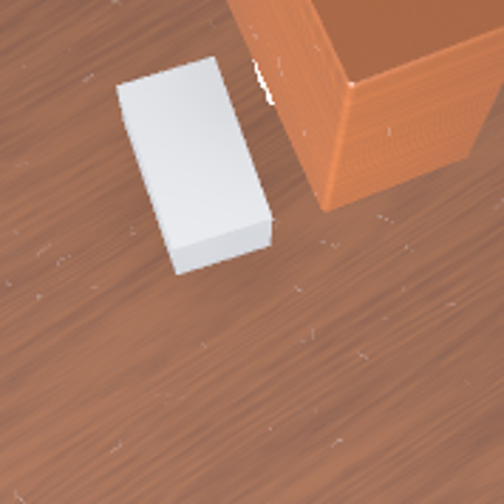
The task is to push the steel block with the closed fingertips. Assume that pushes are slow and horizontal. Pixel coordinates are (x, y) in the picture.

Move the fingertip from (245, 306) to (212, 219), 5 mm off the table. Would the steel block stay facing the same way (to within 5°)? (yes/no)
yes
